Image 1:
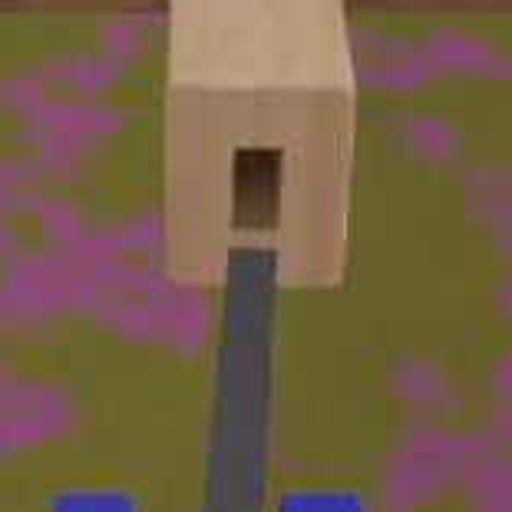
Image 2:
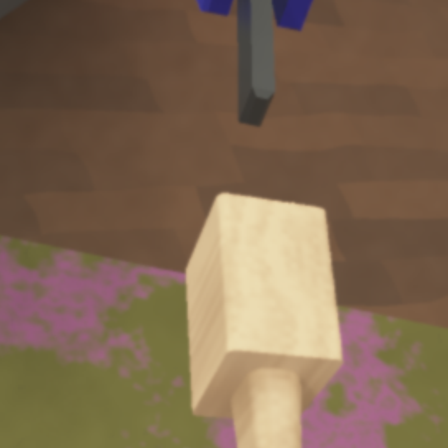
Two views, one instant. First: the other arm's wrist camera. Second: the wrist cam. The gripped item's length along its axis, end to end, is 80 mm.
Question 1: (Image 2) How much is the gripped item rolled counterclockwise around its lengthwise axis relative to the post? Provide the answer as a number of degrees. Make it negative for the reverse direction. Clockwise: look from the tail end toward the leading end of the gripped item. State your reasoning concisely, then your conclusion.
Across its leading end, its midline runs from (200, 234) to (303, 248)
Matched to the post, that would run from (200, 234) to (303, 247)
So it's rolled about 0°
=> 0

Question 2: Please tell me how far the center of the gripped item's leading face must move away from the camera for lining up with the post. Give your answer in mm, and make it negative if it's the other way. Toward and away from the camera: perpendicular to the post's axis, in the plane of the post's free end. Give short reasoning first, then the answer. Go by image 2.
Image 2: leading end at (252, 241), post at (256, 111)
Image 1: leading end at (257, 189), post at (251, 284)
Let g be the gap along the axis, d the offset away from image 2's camera, and s the offset to the right in image 2
s ≈ -0.9 mm
In image 2 it looks 17.3 mm out along the axis: 0.71 g + 0.71 d = 17.3
In image 1 it looks 7.8 mm out along the axis: 0.55 g - 0.8 d + 0.23 s = 7.8
Solving: g = 20.4 mm, d = 4.0 mm
=> -4.0

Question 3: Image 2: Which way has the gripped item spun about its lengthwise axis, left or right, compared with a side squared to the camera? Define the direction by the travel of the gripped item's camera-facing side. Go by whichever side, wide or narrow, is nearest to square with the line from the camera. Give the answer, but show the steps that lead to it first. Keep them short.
Across its leading end, its midline runs from (200, 234) to (303, 248)
Square to the camera, that would run from (198, 245) to (306, 236)
So it's rolled about 20° right
=> right

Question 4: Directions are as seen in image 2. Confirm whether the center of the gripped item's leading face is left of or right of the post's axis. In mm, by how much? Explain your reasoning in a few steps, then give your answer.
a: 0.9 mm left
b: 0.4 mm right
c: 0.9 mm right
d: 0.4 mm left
Leading end at (252, 241), post at (256, 111)
Gap along the axis ≈ 20.5 mm
Pushed straight on, it lands at (250, 131)
Its miss has a component of 6.3 px left
Scale that way ≈ 6.68 px/mm
Offset = 6.3 / 6.68 = 0.9 mm
=> a

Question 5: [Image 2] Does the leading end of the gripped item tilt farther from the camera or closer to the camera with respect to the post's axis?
closer

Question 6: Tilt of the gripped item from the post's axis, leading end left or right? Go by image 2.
left

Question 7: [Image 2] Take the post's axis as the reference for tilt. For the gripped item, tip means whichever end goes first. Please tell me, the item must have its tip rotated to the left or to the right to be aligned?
To the right.
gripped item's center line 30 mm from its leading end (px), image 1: (250, 38)
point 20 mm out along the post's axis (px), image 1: (262, 150)
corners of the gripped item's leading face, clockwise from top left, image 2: (218, 190), (327, 207), (281, 283), (184, 272)
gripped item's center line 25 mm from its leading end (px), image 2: (265, 399)
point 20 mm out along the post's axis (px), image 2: (258, 220)
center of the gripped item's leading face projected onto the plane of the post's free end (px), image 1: (245, 330)
